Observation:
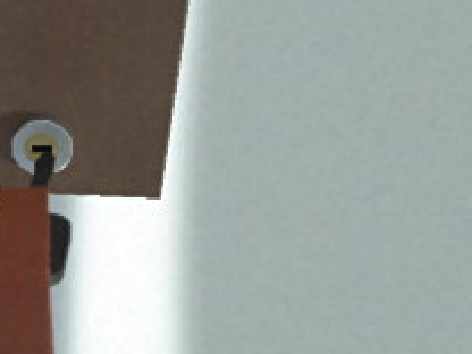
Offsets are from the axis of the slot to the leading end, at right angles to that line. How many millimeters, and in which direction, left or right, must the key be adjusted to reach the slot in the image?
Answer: 2.0 mm, left
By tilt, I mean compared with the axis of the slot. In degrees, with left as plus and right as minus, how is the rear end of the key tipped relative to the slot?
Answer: +6°
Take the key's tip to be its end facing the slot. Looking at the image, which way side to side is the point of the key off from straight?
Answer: Right
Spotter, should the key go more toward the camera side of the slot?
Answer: No
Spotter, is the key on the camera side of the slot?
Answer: Yes
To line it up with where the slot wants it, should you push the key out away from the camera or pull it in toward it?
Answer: Push out
